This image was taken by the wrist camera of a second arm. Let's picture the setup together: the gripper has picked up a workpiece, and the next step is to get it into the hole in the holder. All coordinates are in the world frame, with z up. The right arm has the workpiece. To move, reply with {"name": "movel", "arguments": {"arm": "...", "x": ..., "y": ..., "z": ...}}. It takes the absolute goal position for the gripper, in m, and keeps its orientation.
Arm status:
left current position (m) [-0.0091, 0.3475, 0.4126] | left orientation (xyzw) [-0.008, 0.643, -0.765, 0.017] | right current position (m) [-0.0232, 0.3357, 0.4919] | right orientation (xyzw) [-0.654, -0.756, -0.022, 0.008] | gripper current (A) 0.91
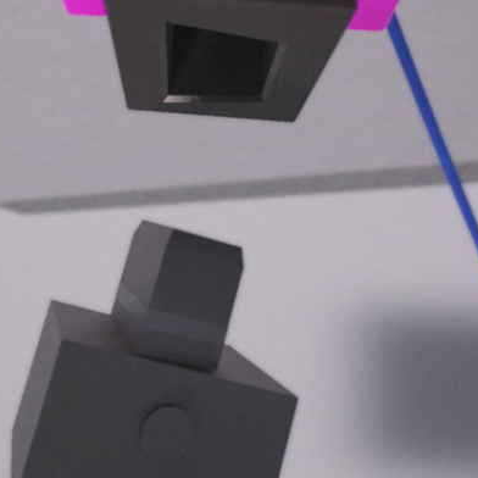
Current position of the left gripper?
[-0.0091, 0.3475, 0.4126]
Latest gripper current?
0.91 A
